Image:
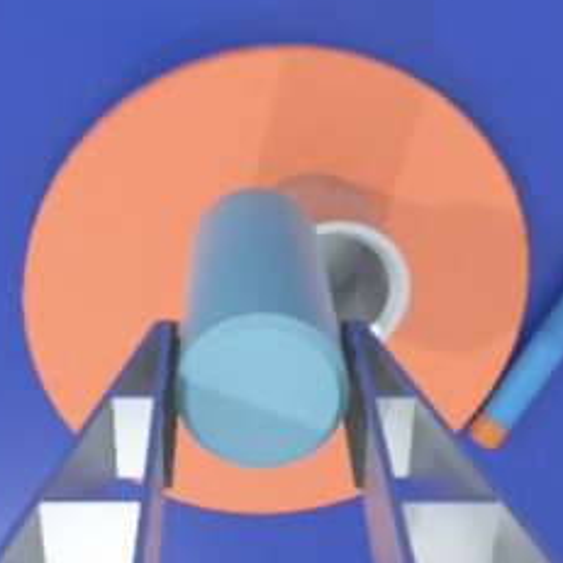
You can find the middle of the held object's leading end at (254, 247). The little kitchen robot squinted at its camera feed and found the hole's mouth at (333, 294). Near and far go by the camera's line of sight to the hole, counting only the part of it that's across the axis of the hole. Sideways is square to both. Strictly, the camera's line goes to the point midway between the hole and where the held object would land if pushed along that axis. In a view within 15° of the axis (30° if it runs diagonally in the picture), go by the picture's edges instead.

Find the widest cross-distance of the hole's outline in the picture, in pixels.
119 px

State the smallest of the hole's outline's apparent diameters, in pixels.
105 px

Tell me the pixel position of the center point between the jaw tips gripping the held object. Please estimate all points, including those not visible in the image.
(259, 352)

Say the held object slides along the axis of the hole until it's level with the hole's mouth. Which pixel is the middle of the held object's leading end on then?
(248, 226)

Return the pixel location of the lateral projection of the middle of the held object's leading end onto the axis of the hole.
(343, 317)

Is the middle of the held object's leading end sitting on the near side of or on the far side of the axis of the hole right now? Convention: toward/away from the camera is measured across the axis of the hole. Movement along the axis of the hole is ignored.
Near side

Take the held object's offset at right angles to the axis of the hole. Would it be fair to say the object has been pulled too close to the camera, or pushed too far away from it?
pulled

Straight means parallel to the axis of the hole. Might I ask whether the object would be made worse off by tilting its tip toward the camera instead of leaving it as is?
No

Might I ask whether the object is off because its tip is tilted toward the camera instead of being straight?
No

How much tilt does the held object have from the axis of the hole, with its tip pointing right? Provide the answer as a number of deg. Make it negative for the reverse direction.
4.5

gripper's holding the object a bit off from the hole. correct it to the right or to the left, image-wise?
to the right

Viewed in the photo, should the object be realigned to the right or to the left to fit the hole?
Right

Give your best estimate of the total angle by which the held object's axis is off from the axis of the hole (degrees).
5.9 degrees
